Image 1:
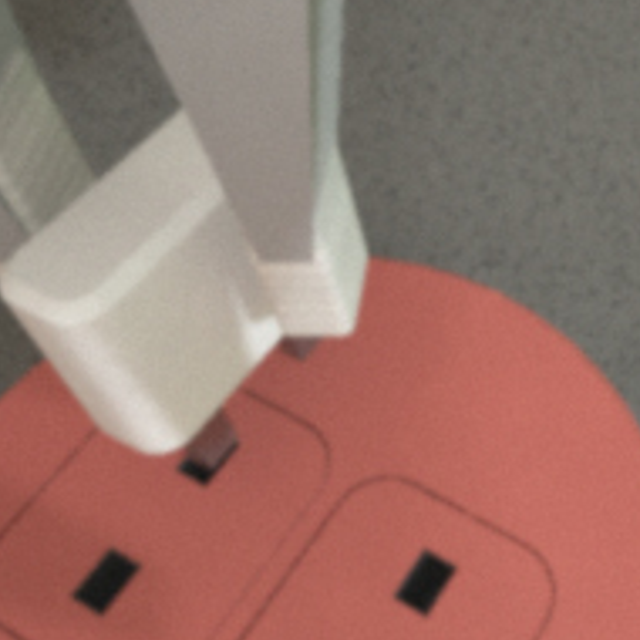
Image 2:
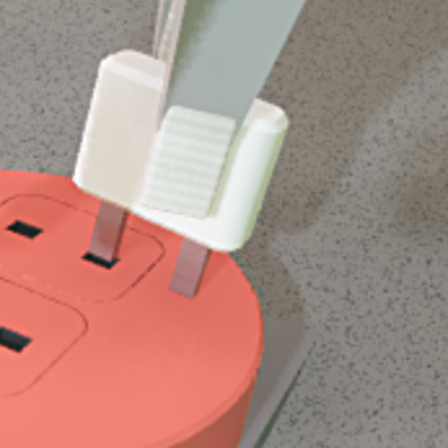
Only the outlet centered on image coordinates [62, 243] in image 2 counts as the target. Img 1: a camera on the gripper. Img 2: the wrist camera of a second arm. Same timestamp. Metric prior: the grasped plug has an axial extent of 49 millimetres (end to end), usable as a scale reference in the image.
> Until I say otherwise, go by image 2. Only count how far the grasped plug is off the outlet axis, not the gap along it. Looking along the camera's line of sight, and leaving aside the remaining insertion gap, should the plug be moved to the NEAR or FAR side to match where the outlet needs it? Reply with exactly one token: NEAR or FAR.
FAR
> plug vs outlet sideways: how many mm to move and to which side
20.3 mm, left
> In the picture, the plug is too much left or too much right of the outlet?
Too much right
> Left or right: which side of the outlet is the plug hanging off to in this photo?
right
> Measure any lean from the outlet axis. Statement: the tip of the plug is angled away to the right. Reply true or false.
false
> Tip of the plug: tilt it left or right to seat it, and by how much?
Right by 6°
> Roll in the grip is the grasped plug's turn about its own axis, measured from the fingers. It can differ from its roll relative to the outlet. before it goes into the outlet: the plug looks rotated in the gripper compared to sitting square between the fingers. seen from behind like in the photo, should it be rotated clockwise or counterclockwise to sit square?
counterclockwise
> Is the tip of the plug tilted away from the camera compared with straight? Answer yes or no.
no
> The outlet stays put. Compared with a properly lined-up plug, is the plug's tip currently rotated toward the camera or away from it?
The tip is rotated 3° toward the camera.
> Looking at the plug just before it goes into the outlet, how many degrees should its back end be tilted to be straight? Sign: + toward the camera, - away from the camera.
+3°
